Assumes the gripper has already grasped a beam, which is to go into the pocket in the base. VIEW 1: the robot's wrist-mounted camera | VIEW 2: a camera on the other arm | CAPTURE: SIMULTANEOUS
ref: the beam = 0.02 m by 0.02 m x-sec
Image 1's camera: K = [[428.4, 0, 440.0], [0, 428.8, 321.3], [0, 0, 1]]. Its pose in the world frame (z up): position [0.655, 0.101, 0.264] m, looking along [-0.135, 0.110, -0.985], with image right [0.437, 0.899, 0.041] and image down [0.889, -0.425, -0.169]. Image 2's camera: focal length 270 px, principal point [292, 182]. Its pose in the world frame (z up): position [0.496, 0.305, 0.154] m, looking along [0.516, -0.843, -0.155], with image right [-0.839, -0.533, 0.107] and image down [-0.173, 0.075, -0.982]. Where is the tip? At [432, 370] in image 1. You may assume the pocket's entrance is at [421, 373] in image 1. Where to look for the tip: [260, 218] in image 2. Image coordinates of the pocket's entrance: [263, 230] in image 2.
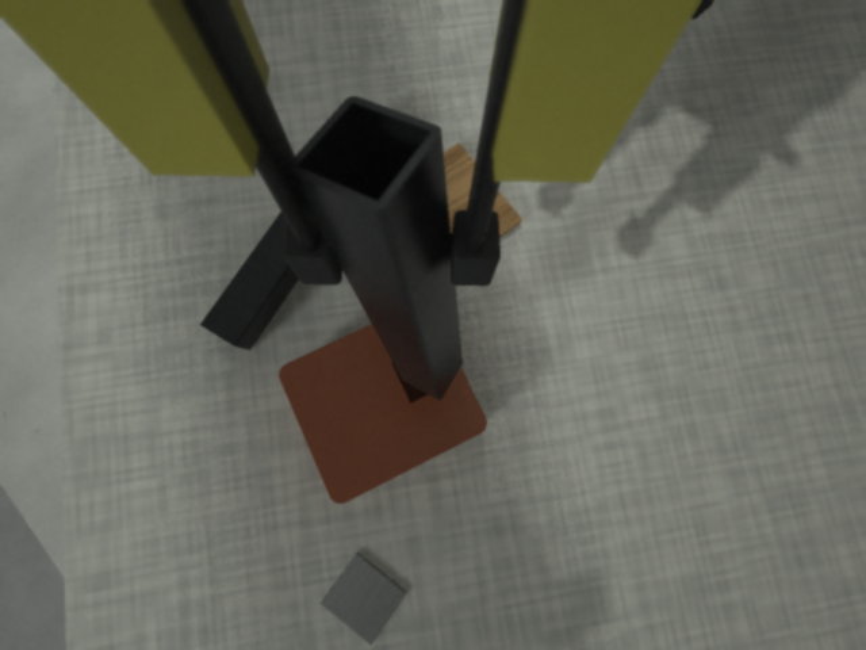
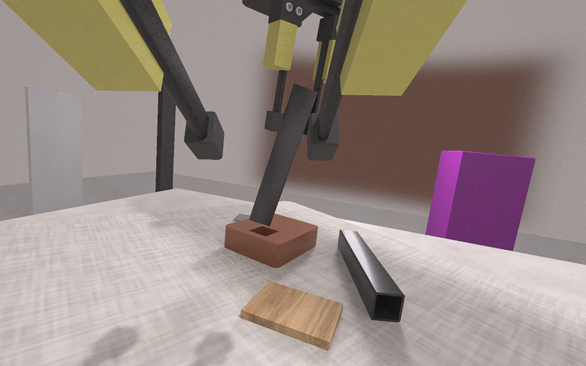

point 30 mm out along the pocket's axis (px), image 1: [420, 369]
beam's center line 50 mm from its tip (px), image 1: [417, 323]
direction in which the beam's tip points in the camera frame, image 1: [0.08, 0.41, 0.91]
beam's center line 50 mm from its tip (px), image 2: [277, 170]
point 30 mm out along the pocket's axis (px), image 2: [266, 200]
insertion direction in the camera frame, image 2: [-0.11, 0.98, 0.15]
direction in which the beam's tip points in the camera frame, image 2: [-0.33, 0.90, 0.29]
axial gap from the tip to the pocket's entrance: 12.9 mm
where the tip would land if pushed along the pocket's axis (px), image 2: [259, 231]
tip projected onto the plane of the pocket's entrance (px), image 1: [431, 372]
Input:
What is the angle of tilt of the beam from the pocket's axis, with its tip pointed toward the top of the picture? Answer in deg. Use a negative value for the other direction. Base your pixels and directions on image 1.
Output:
-14
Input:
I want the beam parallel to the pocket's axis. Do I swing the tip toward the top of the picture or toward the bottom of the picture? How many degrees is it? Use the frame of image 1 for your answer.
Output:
up, 14°
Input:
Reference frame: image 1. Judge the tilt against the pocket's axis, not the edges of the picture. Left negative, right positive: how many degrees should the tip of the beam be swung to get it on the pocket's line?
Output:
-7°
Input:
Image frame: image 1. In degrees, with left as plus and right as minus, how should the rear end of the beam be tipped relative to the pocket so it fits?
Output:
-7°
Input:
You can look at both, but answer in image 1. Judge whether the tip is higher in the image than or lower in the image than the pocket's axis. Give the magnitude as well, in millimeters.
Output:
higher, 0.5 mm
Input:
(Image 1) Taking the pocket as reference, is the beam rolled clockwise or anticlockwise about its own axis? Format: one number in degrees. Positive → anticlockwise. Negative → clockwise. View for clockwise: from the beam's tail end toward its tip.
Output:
34
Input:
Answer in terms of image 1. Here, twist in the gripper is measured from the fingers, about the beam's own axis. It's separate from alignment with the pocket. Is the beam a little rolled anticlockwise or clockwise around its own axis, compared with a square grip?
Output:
clockwise
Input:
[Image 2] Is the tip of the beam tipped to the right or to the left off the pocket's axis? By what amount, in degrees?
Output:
left, 12°
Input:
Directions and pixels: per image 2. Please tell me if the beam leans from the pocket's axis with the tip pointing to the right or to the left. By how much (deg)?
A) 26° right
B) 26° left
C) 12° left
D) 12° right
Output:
C
